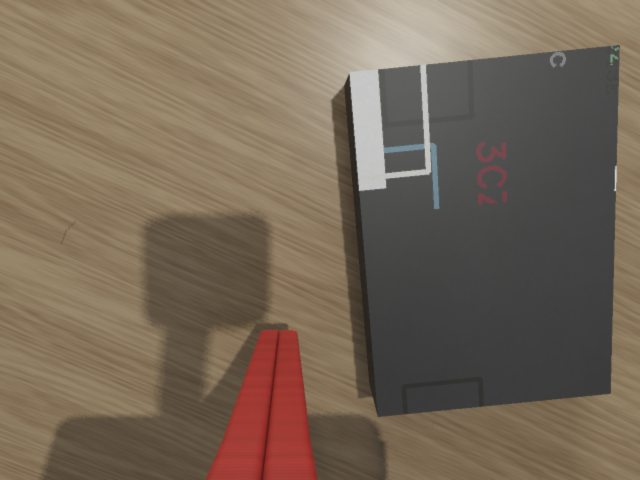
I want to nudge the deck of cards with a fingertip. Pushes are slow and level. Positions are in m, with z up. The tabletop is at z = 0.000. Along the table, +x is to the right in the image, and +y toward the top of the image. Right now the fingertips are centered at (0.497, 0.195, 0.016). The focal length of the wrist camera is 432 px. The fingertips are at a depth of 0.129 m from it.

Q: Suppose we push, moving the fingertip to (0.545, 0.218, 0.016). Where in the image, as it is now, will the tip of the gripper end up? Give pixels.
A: (443, 262)

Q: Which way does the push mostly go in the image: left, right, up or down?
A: right

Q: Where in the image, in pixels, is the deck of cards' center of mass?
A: (476, 238)

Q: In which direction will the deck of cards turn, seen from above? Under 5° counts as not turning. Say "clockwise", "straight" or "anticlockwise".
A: straight

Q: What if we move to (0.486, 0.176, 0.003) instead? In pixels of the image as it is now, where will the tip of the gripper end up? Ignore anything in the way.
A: (248, 375)

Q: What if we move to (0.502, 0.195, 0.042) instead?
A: (290, 381)

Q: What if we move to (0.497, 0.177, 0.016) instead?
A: (280, 392)

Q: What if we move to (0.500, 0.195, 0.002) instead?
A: (289, 319)
